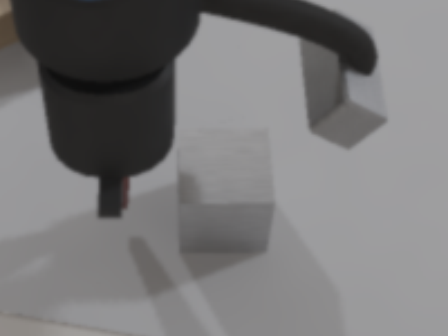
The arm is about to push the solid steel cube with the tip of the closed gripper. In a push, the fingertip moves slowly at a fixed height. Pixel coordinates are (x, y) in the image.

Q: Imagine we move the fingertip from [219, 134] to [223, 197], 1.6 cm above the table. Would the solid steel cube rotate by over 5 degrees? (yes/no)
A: no
